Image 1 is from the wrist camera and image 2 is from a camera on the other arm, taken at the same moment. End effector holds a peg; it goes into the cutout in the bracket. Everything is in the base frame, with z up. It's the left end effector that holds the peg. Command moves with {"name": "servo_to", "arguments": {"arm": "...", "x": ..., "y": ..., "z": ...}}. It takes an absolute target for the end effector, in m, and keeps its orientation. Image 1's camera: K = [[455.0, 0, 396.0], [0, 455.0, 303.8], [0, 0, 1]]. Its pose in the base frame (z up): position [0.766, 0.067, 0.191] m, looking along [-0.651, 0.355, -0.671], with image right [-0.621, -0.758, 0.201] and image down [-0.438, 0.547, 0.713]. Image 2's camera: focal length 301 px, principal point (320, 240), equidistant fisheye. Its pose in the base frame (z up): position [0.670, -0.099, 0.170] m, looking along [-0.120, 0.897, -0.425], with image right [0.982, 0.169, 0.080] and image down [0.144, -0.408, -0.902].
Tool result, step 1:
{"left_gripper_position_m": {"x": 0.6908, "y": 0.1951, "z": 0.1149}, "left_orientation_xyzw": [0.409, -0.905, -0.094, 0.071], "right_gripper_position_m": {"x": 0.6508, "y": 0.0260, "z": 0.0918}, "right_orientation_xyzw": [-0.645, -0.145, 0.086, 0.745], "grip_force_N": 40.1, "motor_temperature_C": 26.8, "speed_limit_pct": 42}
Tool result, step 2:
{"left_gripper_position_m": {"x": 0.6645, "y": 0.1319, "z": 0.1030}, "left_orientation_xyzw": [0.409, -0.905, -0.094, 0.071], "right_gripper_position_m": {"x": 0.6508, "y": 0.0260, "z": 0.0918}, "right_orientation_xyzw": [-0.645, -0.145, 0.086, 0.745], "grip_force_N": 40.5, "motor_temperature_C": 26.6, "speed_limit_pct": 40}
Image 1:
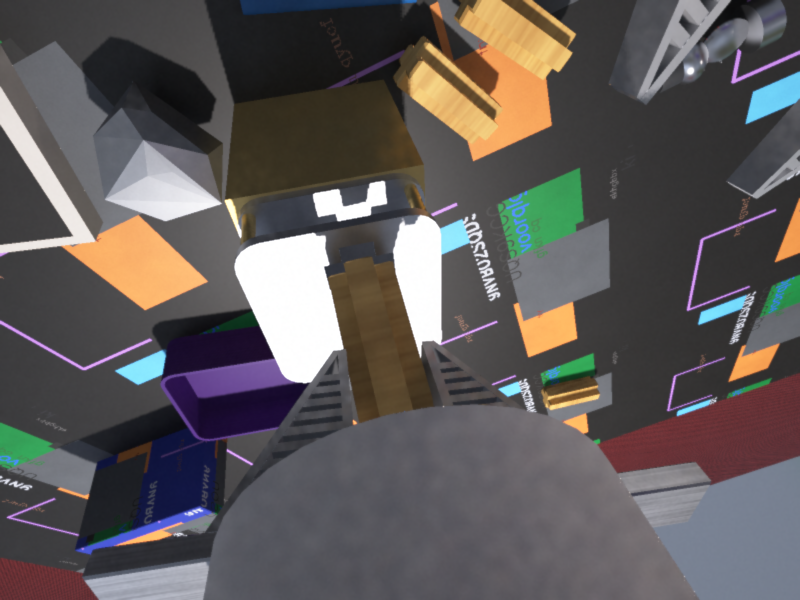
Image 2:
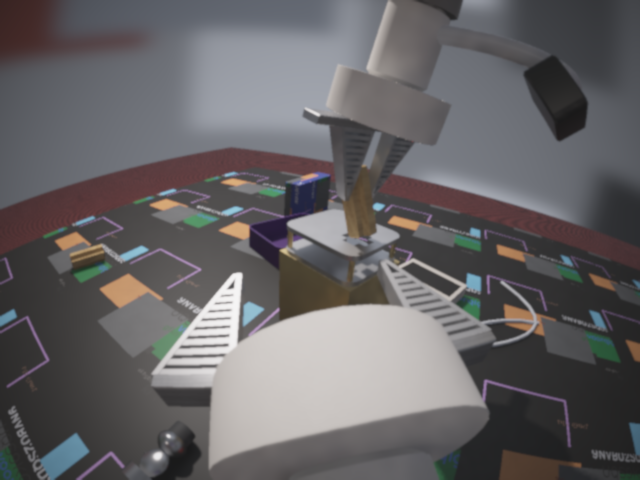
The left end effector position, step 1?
{"x": 0.6908, "y": 0.1951, "z": 0.1149}

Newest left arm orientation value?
[0.409, -0.905, -0.094, 0.071]

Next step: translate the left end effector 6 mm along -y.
{"name": "servo_to", "arguments": {"arm": "left", "x": 0.6645, "y": 0.1259, "z": 0.1030}}

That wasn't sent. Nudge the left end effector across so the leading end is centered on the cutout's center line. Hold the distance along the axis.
{"name": "servo_to", "arguments": {"arm": "left", "x": 0.6610, "y": 0.1342, "z": 0.1030}}
